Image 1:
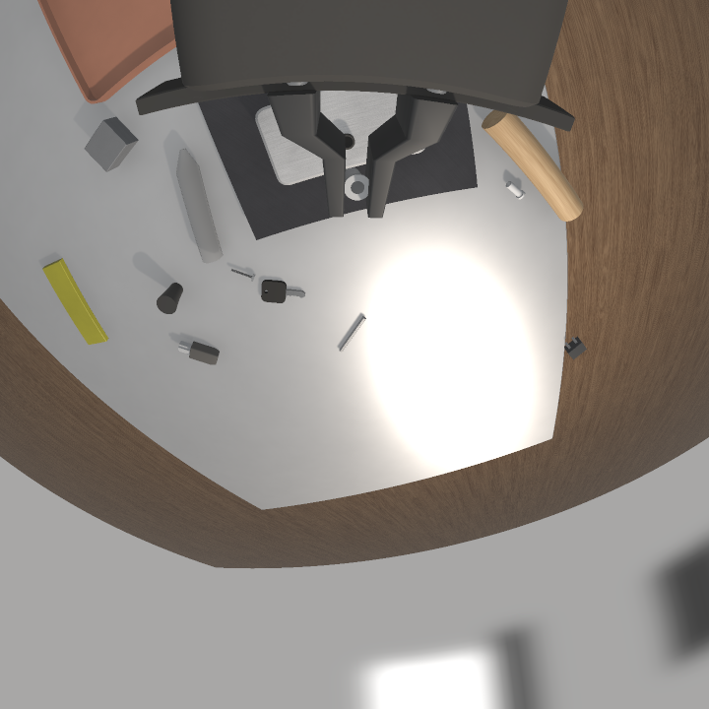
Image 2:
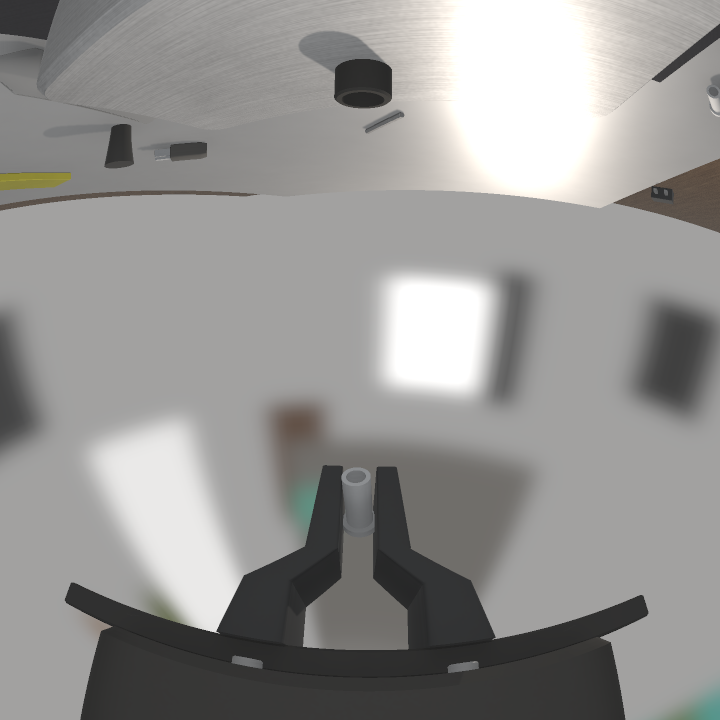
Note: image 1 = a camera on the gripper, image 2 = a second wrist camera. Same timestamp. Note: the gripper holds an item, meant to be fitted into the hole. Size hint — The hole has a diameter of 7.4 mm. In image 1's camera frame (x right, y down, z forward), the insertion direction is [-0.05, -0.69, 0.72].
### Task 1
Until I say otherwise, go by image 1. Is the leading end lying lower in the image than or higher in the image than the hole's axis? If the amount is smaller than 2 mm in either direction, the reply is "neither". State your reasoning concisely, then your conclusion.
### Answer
Leading end at (351, 176), hole at (346, 142)
Gap along the axis ≈ 79.5 mm
Pushed straight in, it lands at (346, 147)
Its miss has a component of 5.1 px toward the bottom of the picture
Scale that way ≈ 1.55 px/mm
Offset = 5.1 / 1.55 = 3.3 mm
=> lower
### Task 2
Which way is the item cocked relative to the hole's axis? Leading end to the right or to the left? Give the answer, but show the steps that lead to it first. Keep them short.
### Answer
Leading end at (351, 176)
10 mm back along its center line: (354, 182)
If it were straight, that would be at (352, 182)
The difference has a component of 2.1 px to the right
At about 2.75 px/mm, that's 2.1 / 2.75 = 0.8 mm
Its rear end leans asin(0.8 / 10) = 5° that way, so its leading end points to the left
=> left
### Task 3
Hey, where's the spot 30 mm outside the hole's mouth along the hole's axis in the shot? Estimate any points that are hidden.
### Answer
(348, 149)
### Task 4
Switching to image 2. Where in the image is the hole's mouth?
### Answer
(362, 99)
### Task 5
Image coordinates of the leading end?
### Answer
(355, 476)
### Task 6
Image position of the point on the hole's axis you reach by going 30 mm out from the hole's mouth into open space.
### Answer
(360, 262)
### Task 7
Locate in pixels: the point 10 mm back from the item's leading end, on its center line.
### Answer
(358, 505)
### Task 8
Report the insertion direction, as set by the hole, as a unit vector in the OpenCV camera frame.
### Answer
[0.02, -0.93, -0.36]
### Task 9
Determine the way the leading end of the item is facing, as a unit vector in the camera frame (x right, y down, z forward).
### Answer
[-0.06, -0.93, -0.36]
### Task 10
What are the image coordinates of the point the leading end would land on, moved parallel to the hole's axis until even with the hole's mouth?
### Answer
(362, 106)
